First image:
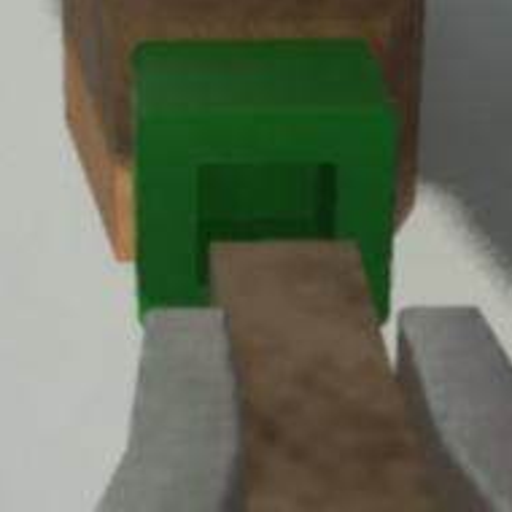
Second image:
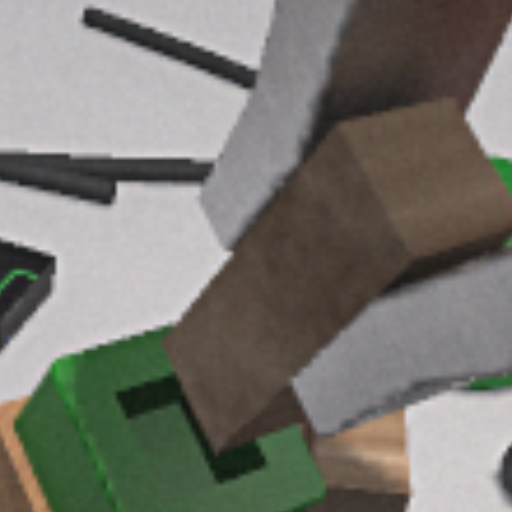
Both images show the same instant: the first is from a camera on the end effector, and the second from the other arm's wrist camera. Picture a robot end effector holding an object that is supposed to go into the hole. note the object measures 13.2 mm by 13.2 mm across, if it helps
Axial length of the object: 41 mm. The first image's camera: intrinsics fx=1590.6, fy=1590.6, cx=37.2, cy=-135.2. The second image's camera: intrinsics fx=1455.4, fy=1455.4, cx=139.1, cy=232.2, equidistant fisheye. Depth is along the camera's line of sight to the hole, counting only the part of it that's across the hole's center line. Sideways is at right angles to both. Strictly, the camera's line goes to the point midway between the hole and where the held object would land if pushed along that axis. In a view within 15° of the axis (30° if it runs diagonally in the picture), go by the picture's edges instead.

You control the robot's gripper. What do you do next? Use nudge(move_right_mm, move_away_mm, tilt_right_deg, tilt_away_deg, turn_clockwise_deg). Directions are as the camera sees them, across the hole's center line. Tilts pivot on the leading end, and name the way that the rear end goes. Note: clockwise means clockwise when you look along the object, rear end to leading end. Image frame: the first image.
nudge(0.1, 0.0, 0, 0, 0)
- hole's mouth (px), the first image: (265, 225)
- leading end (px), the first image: (281, 303)
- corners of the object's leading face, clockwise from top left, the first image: (210, 242), (354, 240), (350, 363), (209, 364)
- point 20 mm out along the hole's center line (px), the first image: (290, 345)
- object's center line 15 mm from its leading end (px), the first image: (301, 406)
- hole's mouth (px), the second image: (192, 429)
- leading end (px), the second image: (239, 380)
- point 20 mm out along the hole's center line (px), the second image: (263, 355)
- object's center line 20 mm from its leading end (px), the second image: (322, 292)
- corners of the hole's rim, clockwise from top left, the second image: (114, 392), (216, 359), (269, 465), (166, 504)
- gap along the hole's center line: 13.7 mm
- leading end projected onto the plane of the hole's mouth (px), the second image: (192, 429)
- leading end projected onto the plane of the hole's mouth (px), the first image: (264, 225)

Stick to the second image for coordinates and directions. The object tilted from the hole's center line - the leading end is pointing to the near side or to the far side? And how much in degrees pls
0.4° to the near side
